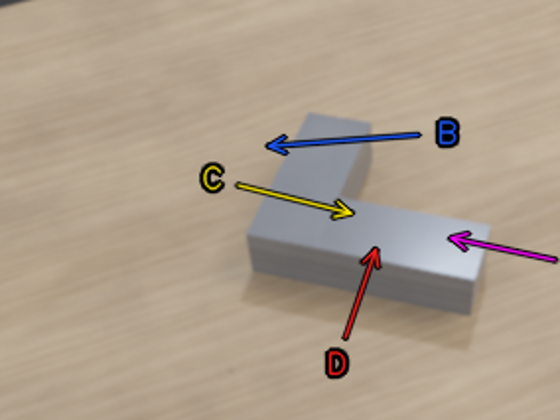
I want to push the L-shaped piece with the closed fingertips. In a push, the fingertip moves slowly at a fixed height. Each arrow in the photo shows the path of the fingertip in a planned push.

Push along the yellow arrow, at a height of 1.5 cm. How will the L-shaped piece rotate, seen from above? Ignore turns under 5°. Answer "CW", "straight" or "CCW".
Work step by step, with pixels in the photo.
The push goes from (238, 185) to (350, 213).
In the photo, it goes mostly right.
The center of mass is at (352, 221). Projected to the push's height, it's at (351, 214).
The push's line passes through the center of mass.
Pushing right, through the center of mass, slides it with almost no turn.
Answer: straight
